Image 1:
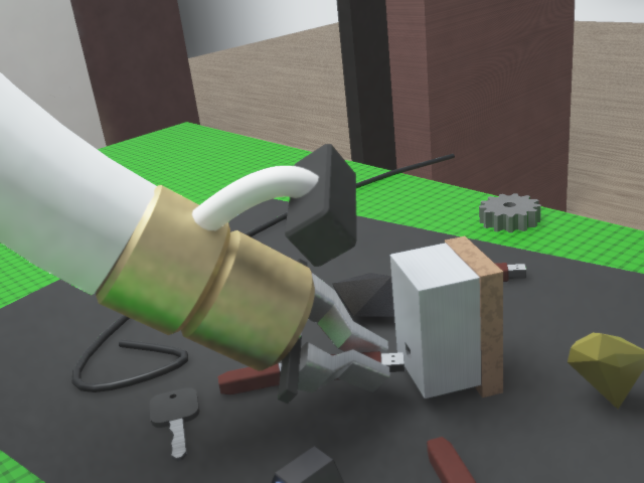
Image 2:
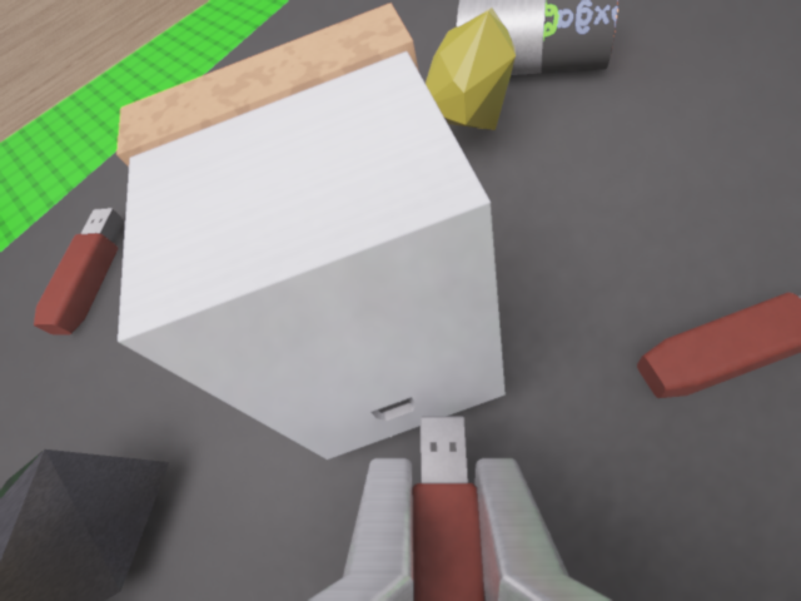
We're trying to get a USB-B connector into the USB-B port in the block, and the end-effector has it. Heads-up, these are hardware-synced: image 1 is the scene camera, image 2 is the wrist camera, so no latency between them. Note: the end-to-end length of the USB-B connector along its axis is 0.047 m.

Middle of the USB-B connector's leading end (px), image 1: (404, 362)
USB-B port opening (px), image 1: (408, 351)
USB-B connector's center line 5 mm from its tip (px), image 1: (394, 363)
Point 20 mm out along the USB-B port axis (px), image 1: (372, 360)
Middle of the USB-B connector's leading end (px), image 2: (440, 421)
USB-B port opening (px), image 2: (395, 410)
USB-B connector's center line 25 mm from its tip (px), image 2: (446, 569)
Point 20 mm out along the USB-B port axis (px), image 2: (425, 514)
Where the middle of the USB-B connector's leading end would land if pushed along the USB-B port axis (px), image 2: (432, 397)
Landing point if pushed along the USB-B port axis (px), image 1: (413, 360)
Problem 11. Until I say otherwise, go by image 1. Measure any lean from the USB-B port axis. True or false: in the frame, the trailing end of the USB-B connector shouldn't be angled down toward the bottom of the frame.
False
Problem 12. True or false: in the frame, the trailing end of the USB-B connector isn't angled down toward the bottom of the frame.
True
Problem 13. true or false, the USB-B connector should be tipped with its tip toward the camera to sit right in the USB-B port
false
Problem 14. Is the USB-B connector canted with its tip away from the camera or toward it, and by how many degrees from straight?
Tip toward the camera, 14°
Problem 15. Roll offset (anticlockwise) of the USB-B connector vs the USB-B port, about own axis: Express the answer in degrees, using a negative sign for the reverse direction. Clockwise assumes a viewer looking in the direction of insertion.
-12
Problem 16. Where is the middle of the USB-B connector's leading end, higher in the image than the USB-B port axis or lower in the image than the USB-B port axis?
Lower
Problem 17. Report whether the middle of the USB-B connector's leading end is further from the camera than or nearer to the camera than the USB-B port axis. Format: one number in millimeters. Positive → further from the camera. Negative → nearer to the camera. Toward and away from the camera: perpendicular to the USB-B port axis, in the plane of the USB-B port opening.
-6
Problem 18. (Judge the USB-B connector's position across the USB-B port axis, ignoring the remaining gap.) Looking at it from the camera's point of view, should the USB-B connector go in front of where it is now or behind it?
behind
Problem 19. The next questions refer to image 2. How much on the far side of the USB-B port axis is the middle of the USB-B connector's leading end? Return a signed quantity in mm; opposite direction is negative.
0
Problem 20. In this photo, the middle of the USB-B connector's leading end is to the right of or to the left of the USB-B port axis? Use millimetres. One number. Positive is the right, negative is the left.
+8
